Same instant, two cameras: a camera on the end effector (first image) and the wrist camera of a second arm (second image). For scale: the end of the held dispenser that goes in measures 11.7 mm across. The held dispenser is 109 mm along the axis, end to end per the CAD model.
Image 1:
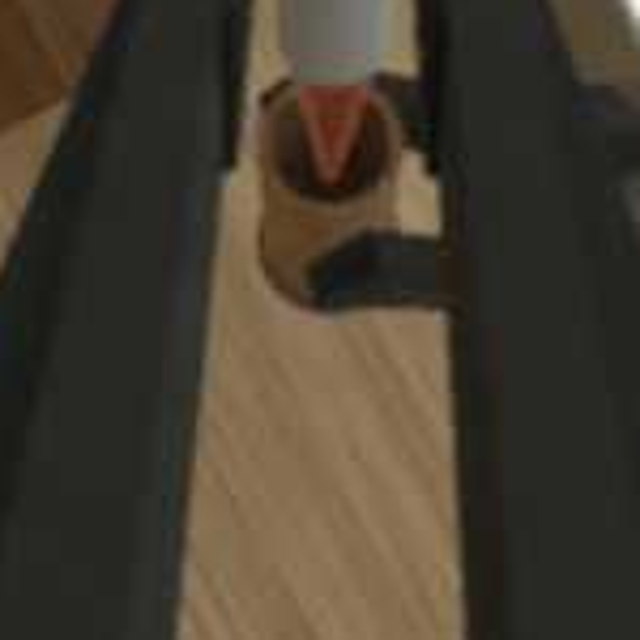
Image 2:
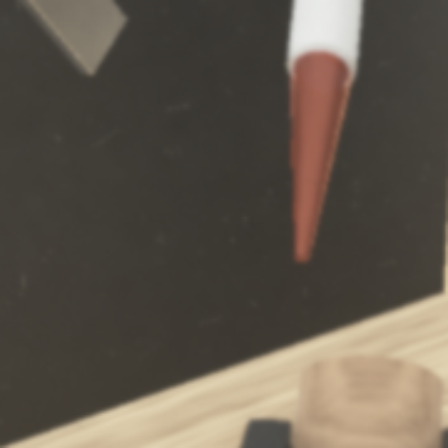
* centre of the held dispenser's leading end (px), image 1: x=330, y=172
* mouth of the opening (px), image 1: x=330, y=142
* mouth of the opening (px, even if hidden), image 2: x=371, y=384
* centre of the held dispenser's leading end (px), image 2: x=301, y=258
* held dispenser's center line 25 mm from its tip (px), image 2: x=314, y=138
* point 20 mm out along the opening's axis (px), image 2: x=379, y=272
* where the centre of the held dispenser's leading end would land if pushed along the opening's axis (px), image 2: x=288, y=388
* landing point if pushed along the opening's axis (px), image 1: x=329, y=234

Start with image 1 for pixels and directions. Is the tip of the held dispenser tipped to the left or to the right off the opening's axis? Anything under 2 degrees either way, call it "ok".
ok

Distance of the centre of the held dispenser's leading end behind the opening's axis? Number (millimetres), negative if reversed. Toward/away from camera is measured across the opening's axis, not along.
-14.4

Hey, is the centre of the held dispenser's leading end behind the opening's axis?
no
